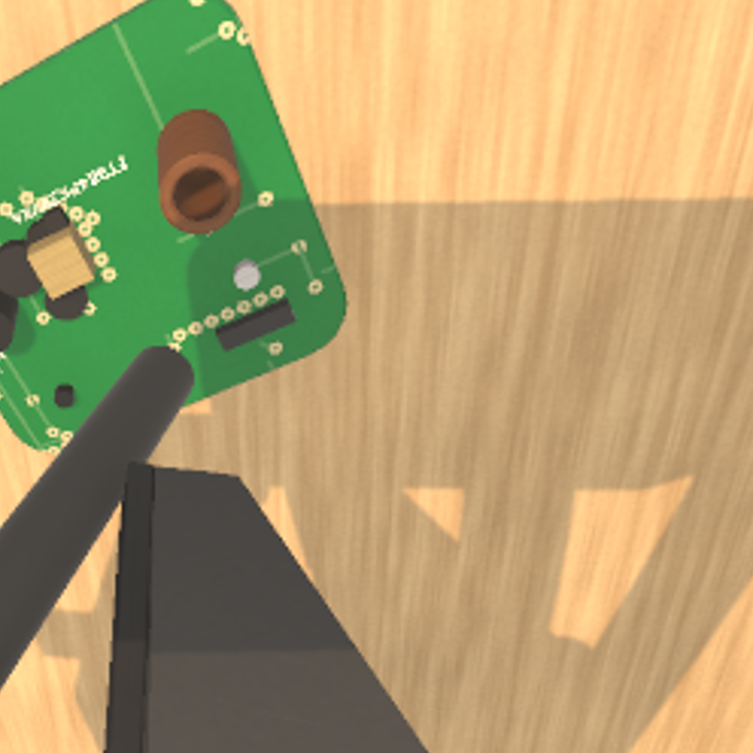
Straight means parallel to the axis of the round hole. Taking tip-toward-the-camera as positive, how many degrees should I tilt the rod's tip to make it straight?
9 degrees
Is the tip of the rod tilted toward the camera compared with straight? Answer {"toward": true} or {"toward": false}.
{"toward": false}
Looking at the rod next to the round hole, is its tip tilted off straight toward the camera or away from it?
Its tip is tilted off away from the camera.
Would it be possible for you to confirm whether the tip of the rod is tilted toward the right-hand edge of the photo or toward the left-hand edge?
It is tilted toward the right-hand edge.
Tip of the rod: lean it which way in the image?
Left
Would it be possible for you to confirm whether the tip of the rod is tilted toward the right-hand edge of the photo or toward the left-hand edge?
It is tilted toward the right-hand edge.
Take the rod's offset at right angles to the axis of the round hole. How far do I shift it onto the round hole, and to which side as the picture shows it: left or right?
5 mm to the right
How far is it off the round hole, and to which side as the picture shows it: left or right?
5 mm to the left
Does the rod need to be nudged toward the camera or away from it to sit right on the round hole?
Toward it
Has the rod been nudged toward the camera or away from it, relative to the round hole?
Away from it
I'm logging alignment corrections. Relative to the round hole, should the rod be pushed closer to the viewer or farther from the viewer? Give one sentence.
It should be pushed closer to the viewer.
